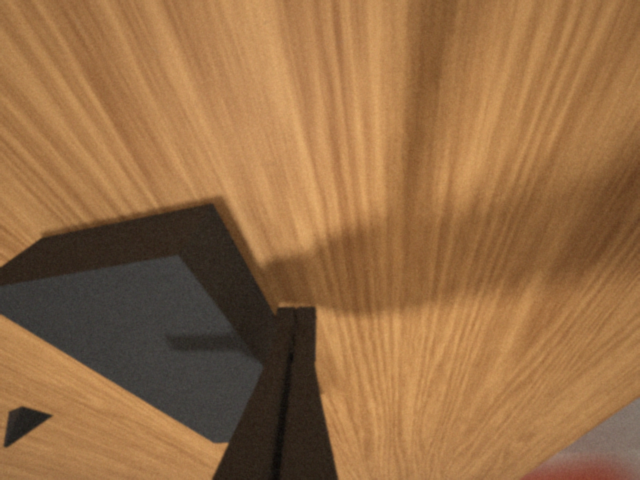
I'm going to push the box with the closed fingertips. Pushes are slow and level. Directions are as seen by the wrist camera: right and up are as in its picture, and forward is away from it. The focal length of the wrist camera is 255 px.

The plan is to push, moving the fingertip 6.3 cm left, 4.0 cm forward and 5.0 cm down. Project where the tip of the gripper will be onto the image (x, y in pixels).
(210, 368)

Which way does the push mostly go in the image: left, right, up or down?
left

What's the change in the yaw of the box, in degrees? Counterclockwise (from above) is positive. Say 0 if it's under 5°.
0
